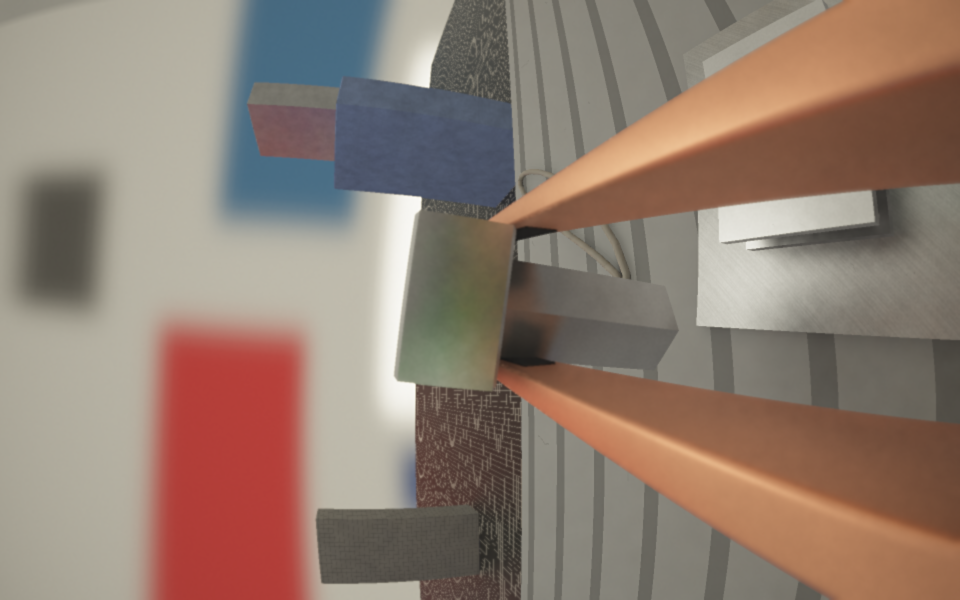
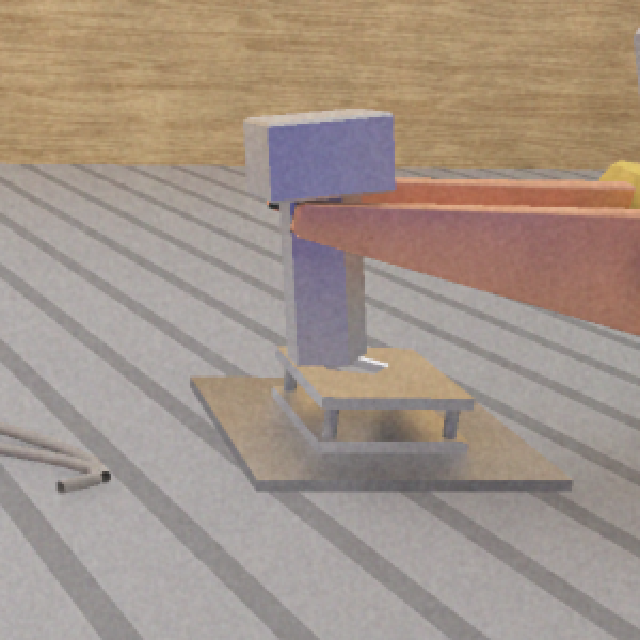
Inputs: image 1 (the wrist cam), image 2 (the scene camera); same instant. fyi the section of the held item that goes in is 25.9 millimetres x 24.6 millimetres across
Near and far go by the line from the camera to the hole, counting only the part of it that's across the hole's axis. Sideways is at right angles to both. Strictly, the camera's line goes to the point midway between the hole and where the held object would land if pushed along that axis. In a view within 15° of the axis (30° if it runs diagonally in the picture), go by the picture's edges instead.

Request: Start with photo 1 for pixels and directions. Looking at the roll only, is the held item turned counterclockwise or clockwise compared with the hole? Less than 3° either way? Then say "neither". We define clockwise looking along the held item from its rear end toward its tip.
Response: neither
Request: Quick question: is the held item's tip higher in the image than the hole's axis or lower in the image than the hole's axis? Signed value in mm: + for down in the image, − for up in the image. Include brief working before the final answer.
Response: Tip at x=652, y=327, hole at x=762, y=98
Gap along the axis ≈ 21.7 mm
Pushed straight in, it lands at x=697, y=328
Its miss has a component of 246.5 px down in the image
Scale that way ≈ 3.06 px/mm
Offset = 246.5 / 3.06 = 80.6 mm
Answer: 80.6
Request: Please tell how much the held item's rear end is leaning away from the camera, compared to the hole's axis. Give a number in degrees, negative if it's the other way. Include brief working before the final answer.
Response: If it were straight, the held item would be seen about 48° from end-on
It's seen about 55° from end-on
Its rear end leans 55 - 48 = 7° away from the camera, so its tip points toward the camera
Answer: 7
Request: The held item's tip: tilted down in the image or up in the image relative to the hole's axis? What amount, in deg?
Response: Down, 1°
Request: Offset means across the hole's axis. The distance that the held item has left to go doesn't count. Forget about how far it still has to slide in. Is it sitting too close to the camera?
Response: No
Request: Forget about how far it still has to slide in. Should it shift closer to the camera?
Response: Yes
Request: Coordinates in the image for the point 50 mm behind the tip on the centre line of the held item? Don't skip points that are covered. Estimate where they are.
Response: x=498, y=307
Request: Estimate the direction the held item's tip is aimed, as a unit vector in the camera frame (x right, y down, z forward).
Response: [0.97, 0.13, 0.20]
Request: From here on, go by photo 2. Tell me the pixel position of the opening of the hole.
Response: x=352, y=364
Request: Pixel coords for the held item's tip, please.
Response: x=325, y=357
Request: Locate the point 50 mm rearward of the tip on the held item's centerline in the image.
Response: x=319, y=200
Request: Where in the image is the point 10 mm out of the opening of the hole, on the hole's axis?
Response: x=355, y=338
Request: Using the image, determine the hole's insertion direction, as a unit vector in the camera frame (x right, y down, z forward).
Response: [-0.06, 0.93, 0.36]
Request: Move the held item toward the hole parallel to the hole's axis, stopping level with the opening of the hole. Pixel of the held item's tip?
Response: x=319, y=421
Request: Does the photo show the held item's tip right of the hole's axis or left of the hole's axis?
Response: Left
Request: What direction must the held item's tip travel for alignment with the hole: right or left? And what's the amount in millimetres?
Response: Right, 9.3 mm
